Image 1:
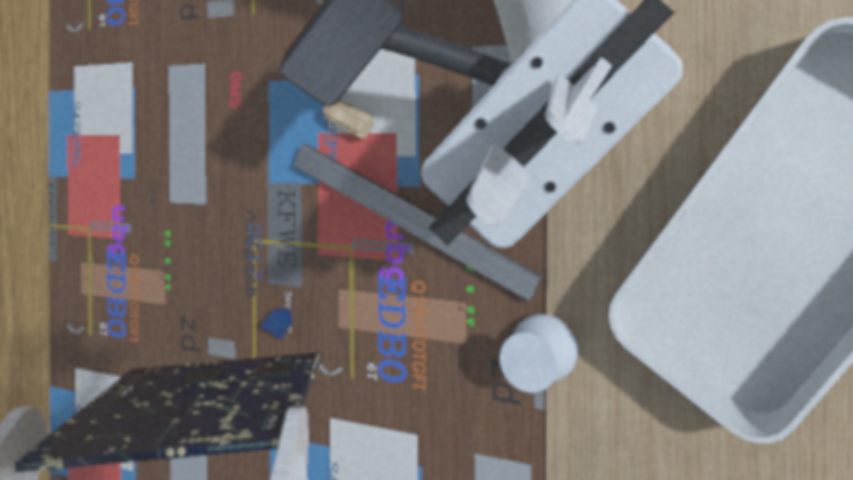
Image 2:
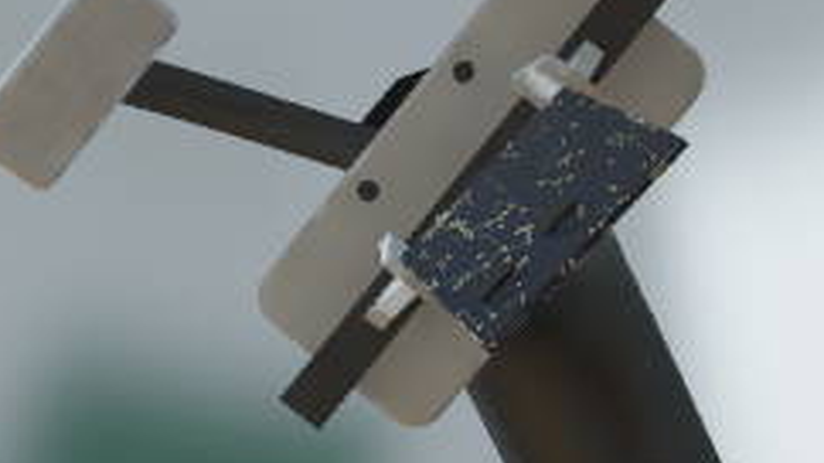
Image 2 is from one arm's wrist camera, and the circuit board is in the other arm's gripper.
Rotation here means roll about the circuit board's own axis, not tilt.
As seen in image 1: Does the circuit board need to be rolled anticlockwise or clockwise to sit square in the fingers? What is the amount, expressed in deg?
5° clockwise
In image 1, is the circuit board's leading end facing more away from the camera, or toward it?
Away
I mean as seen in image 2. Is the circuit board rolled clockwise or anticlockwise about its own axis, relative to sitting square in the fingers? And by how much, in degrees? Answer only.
5° clockwise
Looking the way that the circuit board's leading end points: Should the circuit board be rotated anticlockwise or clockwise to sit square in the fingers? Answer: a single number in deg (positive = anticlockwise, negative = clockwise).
-5
